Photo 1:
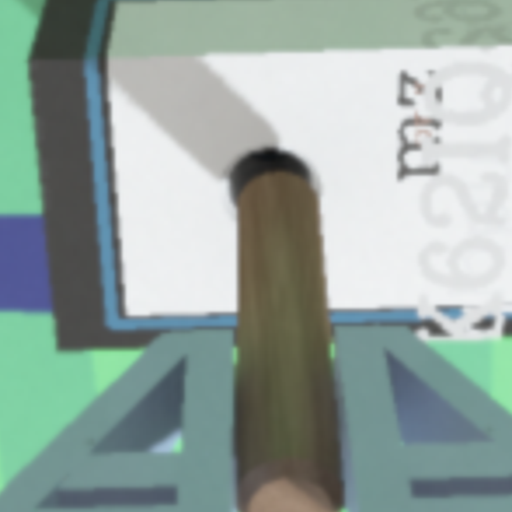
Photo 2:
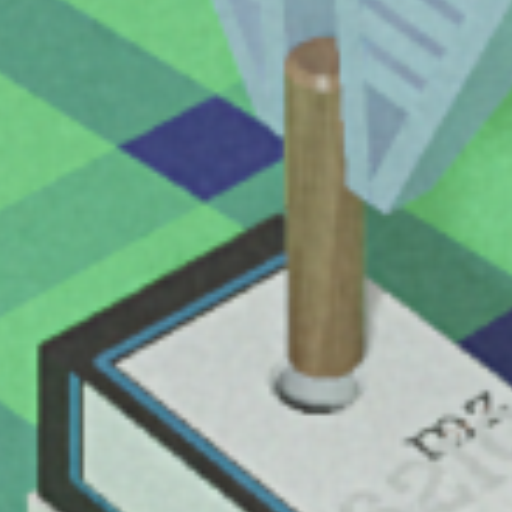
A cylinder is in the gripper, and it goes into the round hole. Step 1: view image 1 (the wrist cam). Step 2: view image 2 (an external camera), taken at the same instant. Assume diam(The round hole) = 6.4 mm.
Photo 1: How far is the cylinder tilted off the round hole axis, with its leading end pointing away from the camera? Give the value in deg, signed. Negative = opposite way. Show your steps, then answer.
Leading end at x=278, y=203
30 mm back along its center line: x=289, y=493
If it were straight, that would be at x=294, y=475
The difference has a component of 17.6 px further from the camera
At about 14.49 px/mm, that's 17.6 / 14.49 = 1.2 mm
Its tail end leans asin(1.2 / 30) = 2° that way, so its leading end points nearer to the camera
So: -2
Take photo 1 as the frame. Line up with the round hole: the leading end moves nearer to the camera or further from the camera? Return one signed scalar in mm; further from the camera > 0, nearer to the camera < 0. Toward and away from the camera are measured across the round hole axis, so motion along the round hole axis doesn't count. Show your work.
Photo 1: leading end at x=278, y=203, round hole at x=270, y=189
Photo 2: leading end at x=325, y=359, round hole at x=317, y=380
Let g be the gap along the axis, d the offset away from photo 1's camera, and s the offset to the right in photo 1
s ≈ 0.5 mm
In photo 1 it looks 1.0 mm out along the axis: 0.49 g + 0.87 d = 1.0
In photo 2 it looks 1.7 mm out along the axis: 0.72 g - 0.49 d - 0.49 s = 1.7
Solving: g = 2.5 mm, d = -0.3 mm
So: 0.3
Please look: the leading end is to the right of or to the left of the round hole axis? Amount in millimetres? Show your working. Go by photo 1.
Leading end at x=278, y=203, round hole at x=270, y=189
Gap along the axis ≈ 2.5 mm
Pushed straight in, it lands at x=277, y=186
Its miss has a component of 7.4 px to the right
Scale that way ≈ 13.47 px/mm
Offset = 7.4 / 13.47 = 0.5 mm
So: 0.5 mm right
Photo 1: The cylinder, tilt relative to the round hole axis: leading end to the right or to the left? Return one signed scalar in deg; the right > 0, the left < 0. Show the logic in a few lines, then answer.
Leading end at x=278, y=203
30 mm back along its center line: x=289, y=493
If it were straight, that would be at x=294, y=475
The difference has a component of 5.2 px to the left
At about 18.24 px/mm, that's 5.2 / 18.24 = 0.3 mm
Its tail end leans asin(0.3 / 30) = 1° that way, so its leading end points to the right
So: 1
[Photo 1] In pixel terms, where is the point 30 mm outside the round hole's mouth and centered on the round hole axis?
x=283, y=450
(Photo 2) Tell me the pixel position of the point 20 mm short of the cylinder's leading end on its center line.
x=325, y=170
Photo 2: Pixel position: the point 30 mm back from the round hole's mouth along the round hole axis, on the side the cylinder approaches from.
x=331, y=88
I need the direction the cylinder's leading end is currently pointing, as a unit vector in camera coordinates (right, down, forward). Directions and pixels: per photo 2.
[-0.11, 0.74, 0.66]
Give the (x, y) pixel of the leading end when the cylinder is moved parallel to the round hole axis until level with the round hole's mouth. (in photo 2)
x=324, y=382
